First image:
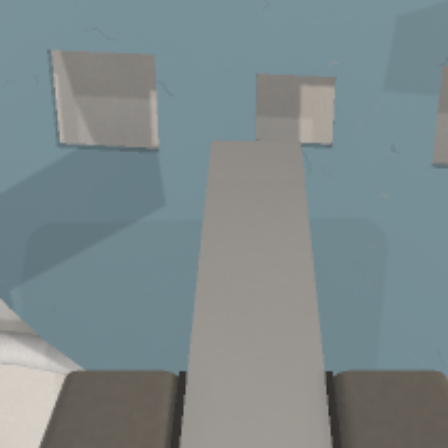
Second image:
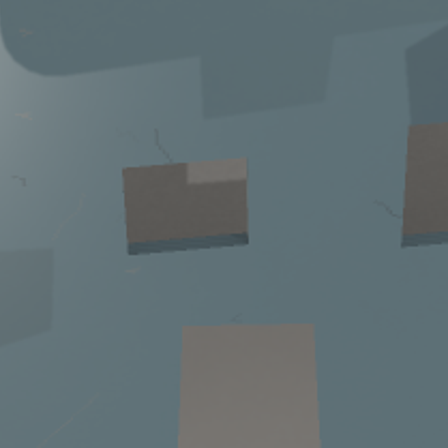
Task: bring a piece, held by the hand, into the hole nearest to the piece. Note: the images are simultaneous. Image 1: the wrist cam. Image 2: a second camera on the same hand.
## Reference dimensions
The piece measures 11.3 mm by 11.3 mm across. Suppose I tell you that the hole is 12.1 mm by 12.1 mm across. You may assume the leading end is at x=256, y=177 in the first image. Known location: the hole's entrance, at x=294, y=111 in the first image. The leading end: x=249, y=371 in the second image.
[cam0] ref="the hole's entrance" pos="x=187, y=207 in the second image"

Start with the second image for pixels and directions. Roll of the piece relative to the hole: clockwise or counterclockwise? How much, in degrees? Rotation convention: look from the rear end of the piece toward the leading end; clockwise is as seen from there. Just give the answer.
0°

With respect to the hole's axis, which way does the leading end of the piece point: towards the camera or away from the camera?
away

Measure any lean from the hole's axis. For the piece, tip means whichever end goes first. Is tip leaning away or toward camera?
away

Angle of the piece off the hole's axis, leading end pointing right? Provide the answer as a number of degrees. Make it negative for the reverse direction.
+5

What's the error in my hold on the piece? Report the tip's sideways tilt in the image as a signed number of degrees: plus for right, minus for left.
5°
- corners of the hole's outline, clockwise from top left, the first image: x=255, y=73, x=335, y=77, x=332, y=148, x=255, y=144
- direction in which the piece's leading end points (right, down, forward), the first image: [0.00, -0.44, 0.90]
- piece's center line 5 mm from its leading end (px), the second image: x=249, y=417
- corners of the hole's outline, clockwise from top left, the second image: x=122, y=168, x=247, y=157, x=249, y=244, x=128, y=255
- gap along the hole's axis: 20 mm
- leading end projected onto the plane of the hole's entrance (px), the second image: x=227, y=200
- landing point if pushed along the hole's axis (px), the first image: x=268, y=112

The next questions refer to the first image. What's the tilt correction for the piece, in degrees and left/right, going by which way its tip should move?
6° right

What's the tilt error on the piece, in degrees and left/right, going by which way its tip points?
6° left
